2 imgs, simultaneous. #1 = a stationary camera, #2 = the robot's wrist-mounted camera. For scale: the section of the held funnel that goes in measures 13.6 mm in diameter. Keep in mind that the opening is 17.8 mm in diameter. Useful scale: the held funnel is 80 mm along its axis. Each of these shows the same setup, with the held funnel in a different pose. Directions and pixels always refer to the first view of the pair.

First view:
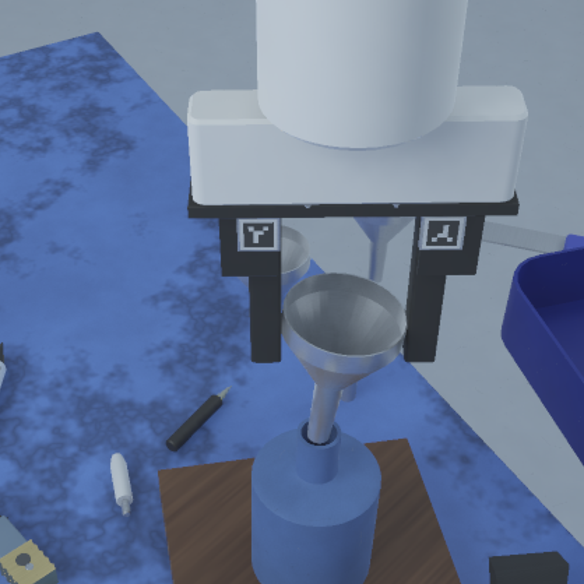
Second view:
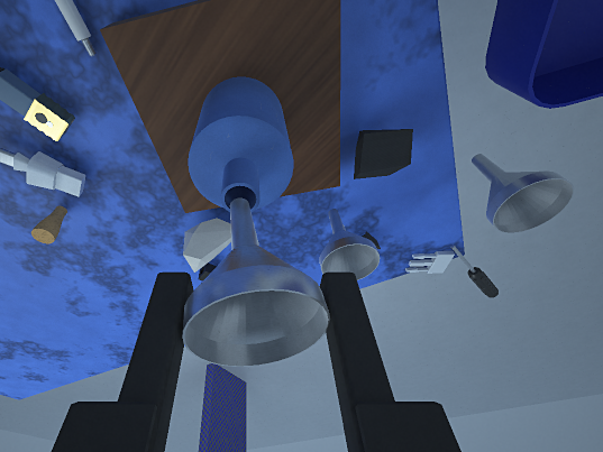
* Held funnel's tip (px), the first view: (318, 434)

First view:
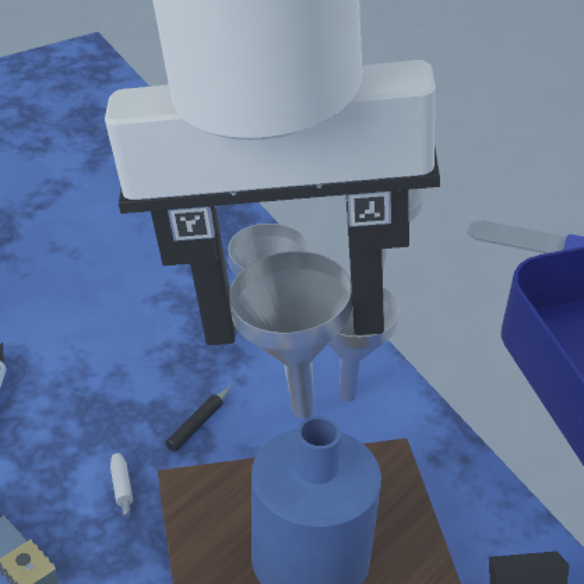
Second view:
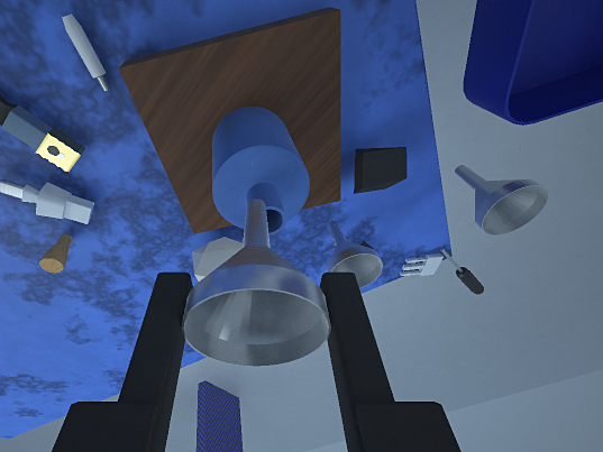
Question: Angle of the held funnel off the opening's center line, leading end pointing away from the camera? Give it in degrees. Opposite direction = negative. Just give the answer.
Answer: 2
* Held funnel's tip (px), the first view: (303, 410)

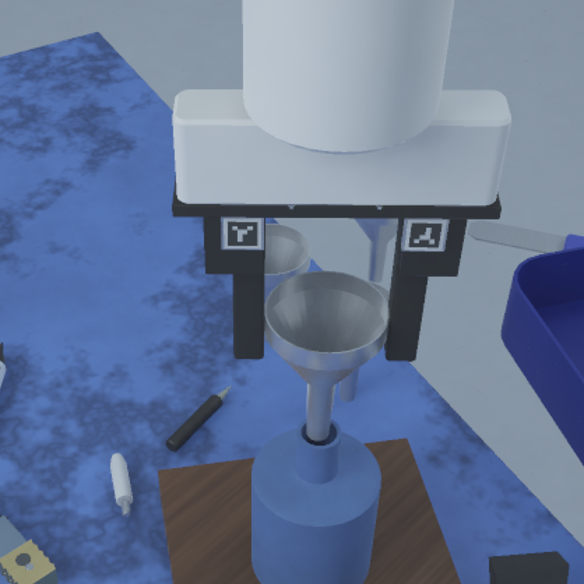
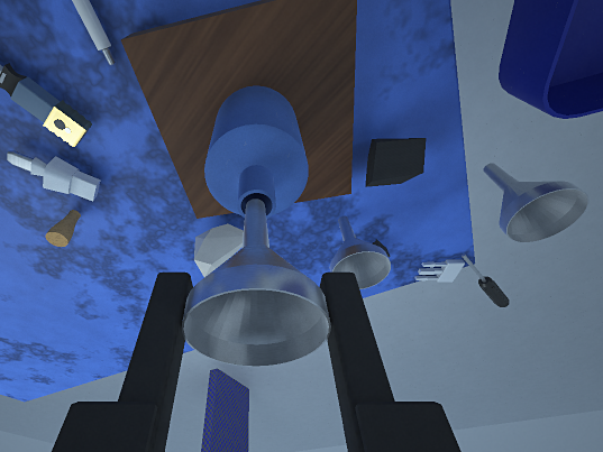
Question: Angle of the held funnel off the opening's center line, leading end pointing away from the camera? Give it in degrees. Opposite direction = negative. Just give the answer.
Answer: 0
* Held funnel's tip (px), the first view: (317, 432)

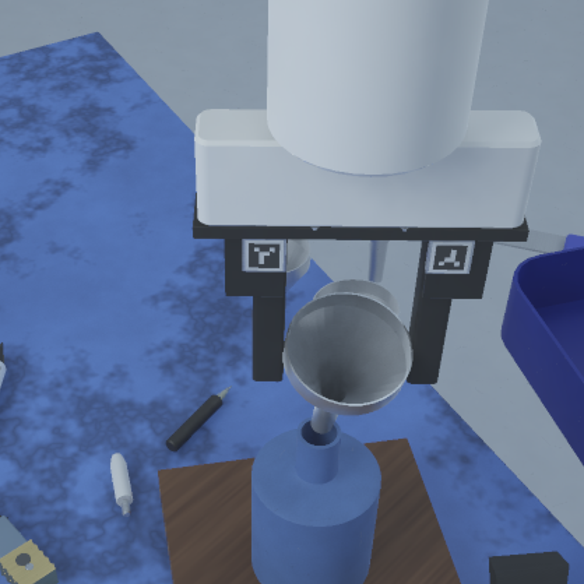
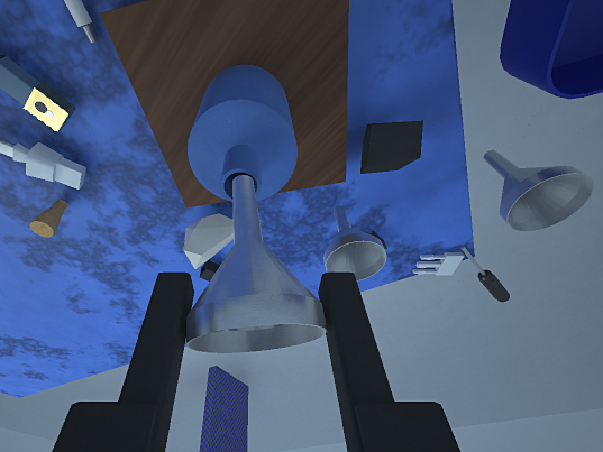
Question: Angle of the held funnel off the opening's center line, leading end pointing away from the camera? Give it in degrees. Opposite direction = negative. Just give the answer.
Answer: 18
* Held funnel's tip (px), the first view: (321, 423)
